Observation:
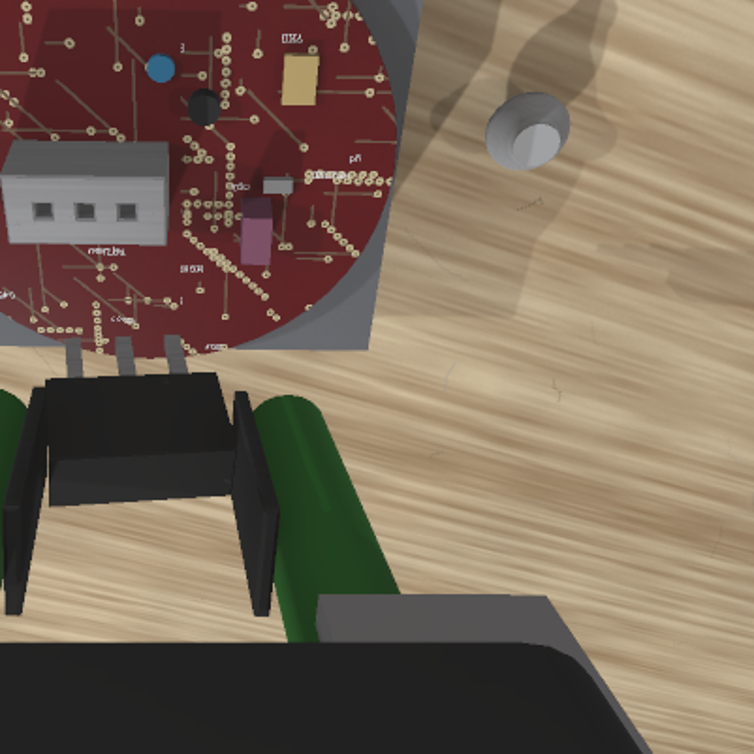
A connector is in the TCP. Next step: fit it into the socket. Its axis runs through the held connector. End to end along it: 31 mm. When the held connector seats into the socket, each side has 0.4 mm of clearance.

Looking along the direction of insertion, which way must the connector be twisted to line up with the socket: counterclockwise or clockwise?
counterclockwise
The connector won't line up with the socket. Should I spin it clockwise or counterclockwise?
Spin it 3.7° counterclockwise.
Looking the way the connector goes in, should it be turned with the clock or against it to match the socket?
Against it
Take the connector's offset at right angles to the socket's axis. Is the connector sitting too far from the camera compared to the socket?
Yes
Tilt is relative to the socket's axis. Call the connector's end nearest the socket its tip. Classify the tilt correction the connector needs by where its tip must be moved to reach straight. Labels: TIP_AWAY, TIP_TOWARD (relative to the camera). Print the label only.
TIP_TOWARD
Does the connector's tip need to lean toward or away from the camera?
It needs to lean toward the camera.
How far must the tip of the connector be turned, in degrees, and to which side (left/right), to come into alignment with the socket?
8.9 degrees, right
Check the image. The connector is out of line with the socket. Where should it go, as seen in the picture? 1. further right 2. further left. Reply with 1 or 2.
2
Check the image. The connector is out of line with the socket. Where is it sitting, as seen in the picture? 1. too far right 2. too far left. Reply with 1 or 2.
1
